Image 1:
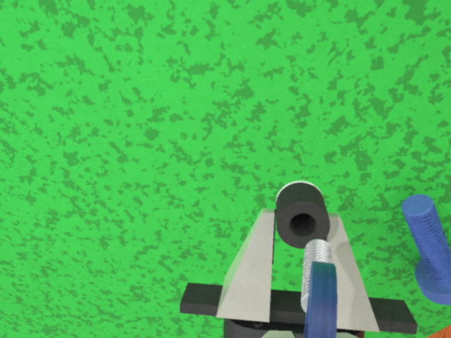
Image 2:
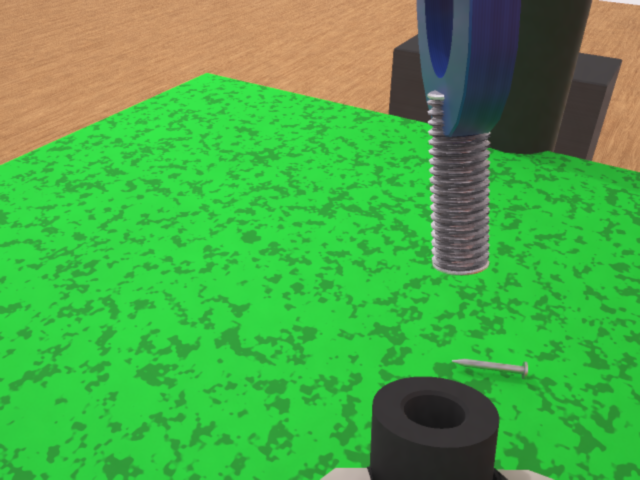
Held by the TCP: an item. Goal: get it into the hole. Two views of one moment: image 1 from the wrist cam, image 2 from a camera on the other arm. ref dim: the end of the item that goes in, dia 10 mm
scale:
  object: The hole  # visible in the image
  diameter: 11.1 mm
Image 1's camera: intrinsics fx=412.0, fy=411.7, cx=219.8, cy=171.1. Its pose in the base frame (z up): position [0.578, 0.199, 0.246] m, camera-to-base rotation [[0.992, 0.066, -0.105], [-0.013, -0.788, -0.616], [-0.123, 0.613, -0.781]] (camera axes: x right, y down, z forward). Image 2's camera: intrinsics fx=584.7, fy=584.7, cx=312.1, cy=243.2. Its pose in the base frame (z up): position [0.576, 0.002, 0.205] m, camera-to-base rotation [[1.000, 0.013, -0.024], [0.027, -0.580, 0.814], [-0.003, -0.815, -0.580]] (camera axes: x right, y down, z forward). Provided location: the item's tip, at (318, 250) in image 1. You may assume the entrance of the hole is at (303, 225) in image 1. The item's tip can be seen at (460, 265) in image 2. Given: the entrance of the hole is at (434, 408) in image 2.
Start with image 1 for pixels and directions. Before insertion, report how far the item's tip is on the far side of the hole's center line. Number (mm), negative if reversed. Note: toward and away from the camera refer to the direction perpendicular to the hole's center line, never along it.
-3.0
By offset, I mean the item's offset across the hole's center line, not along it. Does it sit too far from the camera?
No.
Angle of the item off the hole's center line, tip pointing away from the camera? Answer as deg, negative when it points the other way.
-1
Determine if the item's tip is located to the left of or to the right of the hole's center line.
Right
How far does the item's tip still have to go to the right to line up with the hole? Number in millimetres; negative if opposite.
-4.3
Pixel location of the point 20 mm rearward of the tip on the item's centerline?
(317, 284)
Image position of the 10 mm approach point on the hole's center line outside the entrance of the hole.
(304, 237)
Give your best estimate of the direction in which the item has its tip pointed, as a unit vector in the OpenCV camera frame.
[0.22, -0.38, 0.90]
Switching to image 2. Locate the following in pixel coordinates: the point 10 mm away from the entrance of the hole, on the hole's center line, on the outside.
(438, 359)
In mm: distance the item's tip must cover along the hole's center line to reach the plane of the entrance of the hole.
26.3 mm
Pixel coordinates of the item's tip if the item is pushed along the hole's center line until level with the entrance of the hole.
(449, 396)
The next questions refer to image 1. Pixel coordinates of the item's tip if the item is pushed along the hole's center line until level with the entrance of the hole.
(312, 217)
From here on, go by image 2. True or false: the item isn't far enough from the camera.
False
